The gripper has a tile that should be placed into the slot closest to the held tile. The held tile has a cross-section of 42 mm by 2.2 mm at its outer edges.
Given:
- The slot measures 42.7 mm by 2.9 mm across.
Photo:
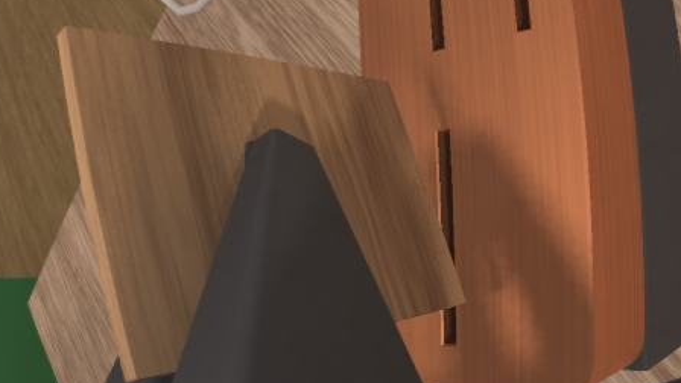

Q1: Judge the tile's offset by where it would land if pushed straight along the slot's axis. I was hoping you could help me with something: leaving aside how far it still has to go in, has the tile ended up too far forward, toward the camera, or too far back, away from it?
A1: forward
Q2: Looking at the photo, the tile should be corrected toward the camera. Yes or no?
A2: No
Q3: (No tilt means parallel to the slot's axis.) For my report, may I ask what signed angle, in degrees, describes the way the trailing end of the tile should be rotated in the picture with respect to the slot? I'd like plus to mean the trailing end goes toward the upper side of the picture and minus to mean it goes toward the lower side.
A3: +3°
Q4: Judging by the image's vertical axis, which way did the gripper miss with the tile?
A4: Up
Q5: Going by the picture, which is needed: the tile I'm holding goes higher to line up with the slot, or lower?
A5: lower
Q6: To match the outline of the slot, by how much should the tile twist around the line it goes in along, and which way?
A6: Clockwise, 19°.
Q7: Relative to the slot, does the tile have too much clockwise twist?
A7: No.
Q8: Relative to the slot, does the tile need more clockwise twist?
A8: Yes.
